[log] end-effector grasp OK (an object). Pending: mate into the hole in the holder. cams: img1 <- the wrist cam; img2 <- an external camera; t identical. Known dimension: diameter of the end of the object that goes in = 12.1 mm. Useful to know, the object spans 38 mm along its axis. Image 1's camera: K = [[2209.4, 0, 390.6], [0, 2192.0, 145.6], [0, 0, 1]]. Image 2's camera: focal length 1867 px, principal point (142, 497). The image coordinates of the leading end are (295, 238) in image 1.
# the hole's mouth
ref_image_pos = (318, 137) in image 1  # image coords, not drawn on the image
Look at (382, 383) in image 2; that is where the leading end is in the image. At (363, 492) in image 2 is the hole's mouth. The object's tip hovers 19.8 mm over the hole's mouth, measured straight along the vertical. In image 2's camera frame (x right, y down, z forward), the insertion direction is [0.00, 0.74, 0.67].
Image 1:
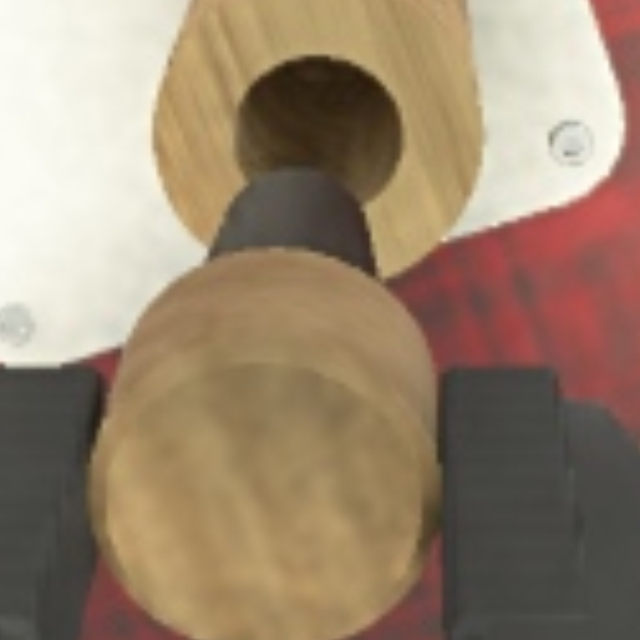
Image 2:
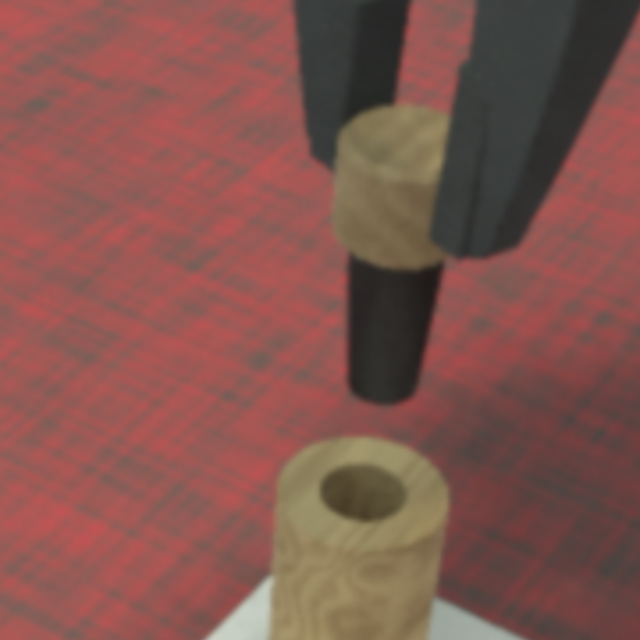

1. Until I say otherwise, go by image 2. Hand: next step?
Move the object 1 mm left. Then slide it straight in.
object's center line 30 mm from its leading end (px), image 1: (272, 438)
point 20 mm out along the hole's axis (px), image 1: (308, 230)
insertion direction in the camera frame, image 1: [0.00, -0.30, 0.95]
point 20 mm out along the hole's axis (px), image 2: (375, 380)
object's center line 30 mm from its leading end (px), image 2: (403, 192)
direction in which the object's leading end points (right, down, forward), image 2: [0.00, 0.74, 0.67]
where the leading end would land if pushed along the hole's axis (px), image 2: (369, 493)
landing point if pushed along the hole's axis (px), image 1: (306, 145)
